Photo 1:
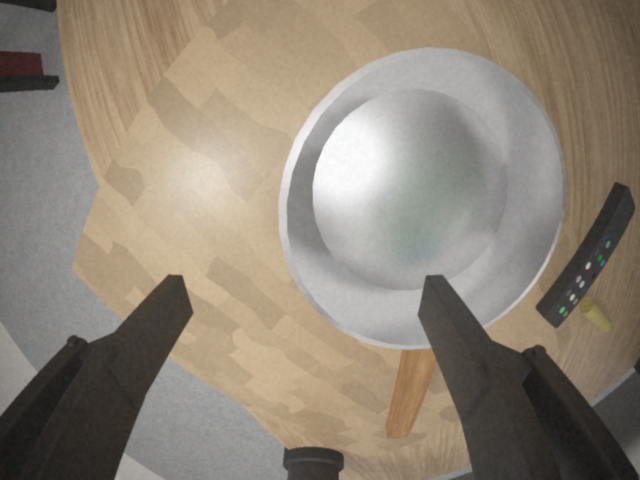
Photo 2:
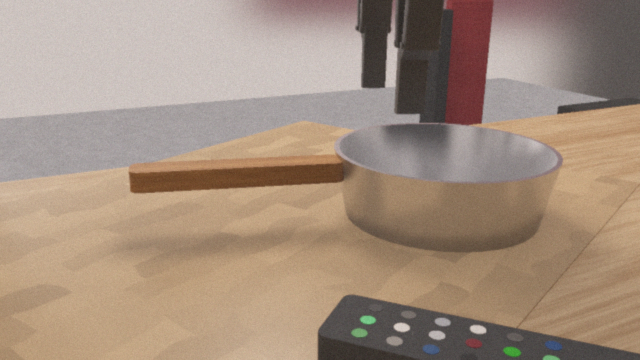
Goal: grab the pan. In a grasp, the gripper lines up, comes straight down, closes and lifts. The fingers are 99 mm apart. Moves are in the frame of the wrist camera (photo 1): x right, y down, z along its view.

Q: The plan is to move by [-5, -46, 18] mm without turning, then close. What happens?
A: It swings in the fingers, since they grip too far from its center of mass.

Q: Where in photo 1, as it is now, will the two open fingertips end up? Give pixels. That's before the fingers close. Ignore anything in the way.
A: [195, 195] and [398, 191]

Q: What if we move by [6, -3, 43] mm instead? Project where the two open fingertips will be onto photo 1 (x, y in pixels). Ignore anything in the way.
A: [231, 277] and [404, 276]

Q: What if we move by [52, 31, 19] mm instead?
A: [308, 351] and [488, 337]

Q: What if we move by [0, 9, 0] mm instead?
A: [189, 315] and [420, 317]

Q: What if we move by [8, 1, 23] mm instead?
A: [222, 290] and [420, 289]
